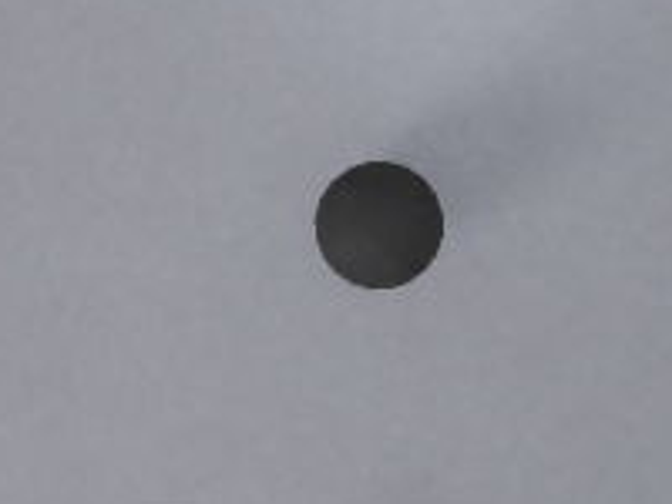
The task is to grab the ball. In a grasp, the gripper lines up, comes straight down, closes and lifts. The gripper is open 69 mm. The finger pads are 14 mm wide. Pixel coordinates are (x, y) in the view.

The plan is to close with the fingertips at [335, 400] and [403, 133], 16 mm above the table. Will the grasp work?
Yes
